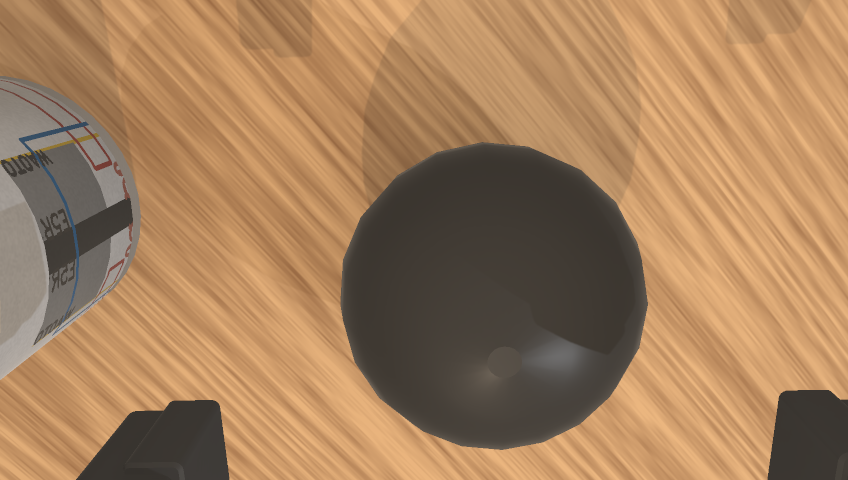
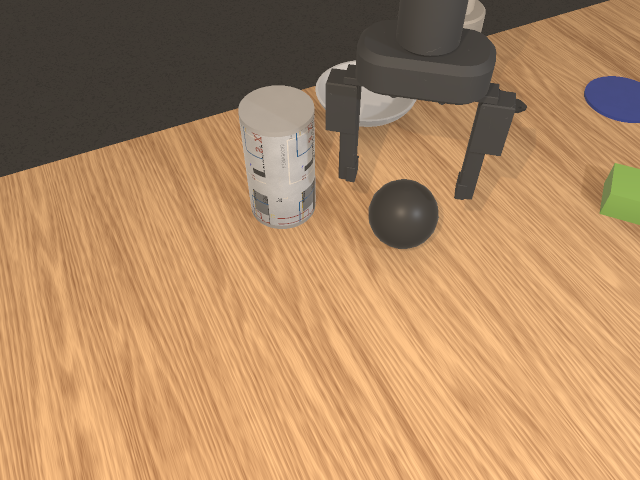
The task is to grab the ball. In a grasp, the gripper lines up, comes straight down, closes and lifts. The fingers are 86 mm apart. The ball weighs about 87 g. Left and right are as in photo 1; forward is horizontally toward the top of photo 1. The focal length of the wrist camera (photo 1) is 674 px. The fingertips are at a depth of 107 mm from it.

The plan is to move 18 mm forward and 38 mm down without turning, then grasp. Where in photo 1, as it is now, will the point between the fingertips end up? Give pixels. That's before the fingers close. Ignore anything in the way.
[480, 260]

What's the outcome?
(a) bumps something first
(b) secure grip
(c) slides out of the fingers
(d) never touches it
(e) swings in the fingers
b
